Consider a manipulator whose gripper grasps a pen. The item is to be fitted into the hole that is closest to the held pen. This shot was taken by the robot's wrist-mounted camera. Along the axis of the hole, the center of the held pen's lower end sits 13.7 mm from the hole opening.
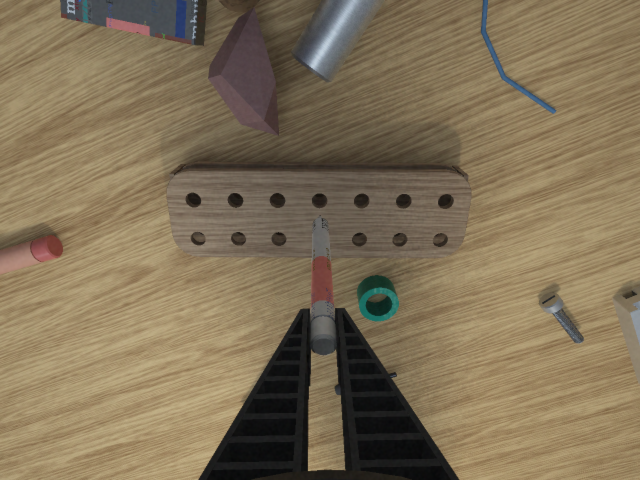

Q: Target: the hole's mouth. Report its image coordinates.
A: (319, 200)

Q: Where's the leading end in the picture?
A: (320, 215)

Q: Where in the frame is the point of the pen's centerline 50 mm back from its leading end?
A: (321, 252)

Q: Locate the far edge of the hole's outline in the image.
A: (319, 208)

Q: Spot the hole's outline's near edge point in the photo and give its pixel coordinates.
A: (319, 193)

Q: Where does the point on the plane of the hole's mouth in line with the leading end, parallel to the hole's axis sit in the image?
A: (320, 207)

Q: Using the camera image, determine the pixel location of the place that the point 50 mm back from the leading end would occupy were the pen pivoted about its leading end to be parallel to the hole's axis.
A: (321, 252)

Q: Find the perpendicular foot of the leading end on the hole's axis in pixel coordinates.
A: (319, 208)

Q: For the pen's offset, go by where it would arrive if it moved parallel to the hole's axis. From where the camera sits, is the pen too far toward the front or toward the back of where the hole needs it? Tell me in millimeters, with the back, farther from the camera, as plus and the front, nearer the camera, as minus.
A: +4.6 mm

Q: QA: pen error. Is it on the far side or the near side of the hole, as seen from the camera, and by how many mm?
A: Far side, 4.6 mm

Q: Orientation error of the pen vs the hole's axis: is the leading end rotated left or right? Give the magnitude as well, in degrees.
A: 0°

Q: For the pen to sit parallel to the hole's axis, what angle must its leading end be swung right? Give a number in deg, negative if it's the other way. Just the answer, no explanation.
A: 0
